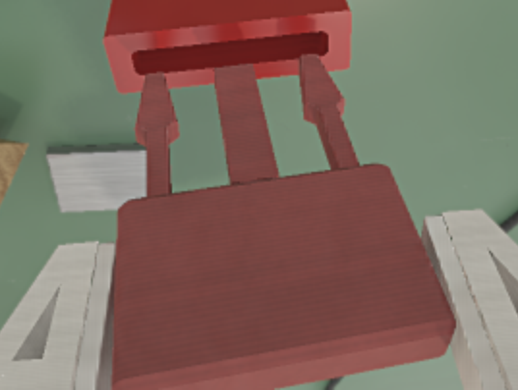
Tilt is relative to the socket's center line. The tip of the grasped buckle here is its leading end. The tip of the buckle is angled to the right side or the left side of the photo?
It is angled to the left side.
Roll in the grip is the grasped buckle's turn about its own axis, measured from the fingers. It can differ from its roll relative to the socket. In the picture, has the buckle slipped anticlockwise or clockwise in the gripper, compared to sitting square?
clockwise
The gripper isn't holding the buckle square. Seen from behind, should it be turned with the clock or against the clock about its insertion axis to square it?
It should be turned against the clock.
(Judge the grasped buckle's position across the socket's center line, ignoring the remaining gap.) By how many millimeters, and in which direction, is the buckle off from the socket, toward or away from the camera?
1.4 mm away from the camera
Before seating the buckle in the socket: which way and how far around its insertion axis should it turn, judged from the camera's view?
counterclockwise 4°
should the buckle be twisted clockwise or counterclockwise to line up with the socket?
counterclockwise
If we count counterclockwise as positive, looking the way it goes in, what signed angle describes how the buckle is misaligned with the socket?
-4°
